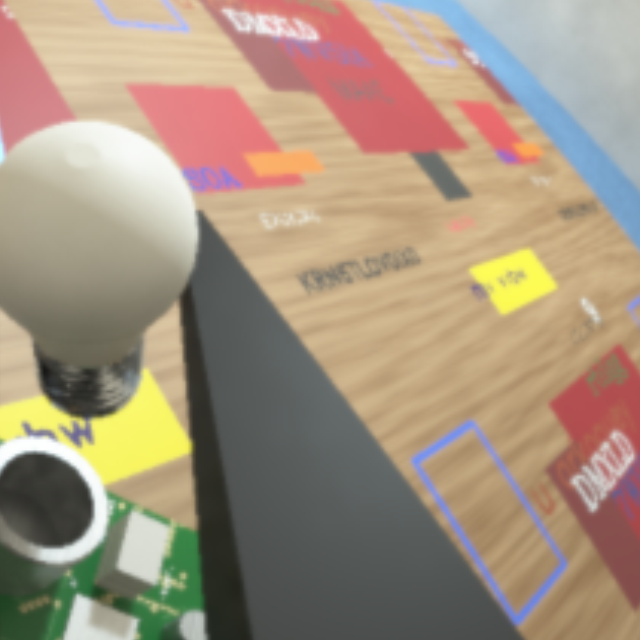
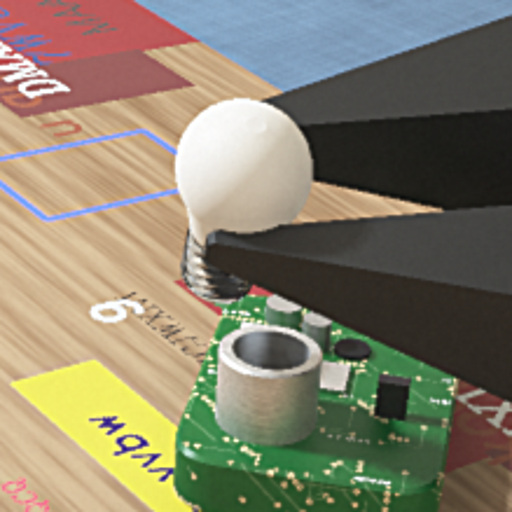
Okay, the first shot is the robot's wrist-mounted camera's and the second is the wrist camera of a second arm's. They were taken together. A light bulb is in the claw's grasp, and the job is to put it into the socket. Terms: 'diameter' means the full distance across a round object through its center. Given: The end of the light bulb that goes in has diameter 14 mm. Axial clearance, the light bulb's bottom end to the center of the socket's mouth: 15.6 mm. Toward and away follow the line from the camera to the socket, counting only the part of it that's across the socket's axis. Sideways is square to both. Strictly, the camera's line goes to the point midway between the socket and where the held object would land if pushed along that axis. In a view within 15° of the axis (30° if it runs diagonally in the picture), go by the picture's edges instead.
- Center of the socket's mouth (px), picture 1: [45, 498]
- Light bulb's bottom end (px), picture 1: [89, 375]
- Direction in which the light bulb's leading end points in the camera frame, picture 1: [-0.05, 0.66, 0.75]
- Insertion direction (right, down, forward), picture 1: [-0.48, 0.64, 0.60]
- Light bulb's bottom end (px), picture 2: [217, 274]
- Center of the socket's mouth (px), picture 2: [271, 350]
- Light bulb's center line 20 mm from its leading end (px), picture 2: [235, 204]
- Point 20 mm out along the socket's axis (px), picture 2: [278, 253]
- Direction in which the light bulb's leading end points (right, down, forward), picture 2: [-0.26, 0.41, 0.87]
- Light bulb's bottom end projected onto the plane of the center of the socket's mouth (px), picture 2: [212, 350]
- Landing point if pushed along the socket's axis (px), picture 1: [44, 429]

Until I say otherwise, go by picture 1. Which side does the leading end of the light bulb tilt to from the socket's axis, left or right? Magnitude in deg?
18° right

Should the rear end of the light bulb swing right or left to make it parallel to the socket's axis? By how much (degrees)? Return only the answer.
18° right

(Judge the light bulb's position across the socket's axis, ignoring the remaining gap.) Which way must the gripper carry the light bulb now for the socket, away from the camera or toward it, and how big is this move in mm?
Toward the camera, 8.8 mm.

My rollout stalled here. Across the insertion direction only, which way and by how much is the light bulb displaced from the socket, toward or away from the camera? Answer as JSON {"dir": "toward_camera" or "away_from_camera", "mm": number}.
{"dir": "away_from_camera", "mm": 8.8}

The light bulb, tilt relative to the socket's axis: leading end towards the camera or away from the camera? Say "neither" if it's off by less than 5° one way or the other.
Away

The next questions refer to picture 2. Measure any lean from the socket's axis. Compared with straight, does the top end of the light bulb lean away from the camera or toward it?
toward

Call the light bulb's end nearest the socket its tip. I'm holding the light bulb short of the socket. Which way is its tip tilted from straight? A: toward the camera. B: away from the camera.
B
